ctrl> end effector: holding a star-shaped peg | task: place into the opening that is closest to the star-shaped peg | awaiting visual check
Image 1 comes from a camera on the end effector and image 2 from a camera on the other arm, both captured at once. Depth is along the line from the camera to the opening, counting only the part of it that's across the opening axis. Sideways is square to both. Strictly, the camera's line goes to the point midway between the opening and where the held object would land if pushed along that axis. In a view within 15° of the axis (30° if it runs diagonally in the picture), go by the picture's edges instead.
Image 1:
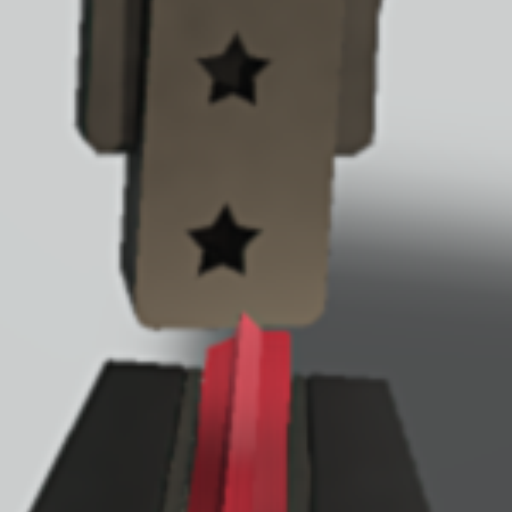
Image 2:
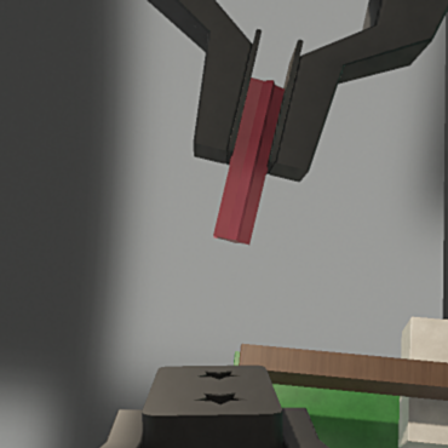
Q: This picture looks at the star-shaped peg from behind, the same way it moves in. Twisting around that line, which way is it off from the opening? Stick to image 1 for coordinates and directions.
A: Counterclockwise.
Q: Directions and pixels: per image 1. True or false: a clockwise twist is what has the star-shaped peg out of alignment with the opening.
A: False
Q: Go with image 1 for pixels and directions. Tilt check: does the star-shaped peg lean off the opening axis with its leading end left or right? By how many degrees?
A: 15° right
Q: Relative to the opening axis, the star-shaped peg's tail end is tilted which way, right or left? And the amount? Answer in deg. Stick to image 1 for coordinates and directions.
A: 15° left
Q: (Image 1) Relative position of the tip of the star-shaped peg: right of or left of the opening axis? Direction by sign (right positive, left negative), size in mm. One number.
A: -3
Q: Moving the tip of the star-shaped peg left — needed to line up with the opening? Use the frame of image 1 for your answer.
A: No
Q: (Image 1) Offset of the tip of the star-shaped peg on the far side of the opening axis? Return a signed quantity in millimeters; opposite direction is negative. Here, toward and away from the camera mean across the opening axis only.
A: 0
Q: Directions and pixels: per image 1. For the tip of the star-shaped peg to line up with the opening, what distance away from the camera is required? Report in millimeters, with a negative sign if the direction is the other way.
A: 0
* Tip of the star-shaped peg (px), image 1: (251, 352)
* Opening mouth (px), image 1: (223, 243)
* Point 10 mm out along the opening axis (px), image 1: (241, 271)
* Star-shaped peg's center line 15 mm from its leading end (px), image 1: (245, 441)
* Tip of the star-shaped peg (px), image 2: (229, 240)
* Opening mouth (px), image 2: (218, 374)
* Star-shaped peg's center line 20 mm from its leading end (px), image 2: (252, 144)
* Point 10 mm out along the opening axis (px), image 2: (218, 326)
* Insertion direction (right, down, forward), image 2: [0.01, 0.99, 0.11]
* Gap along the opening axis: 27 mm
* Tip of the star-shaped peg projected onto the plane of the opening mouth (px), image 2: (230, 372)
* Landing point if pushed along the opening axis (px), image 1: (201, 260)
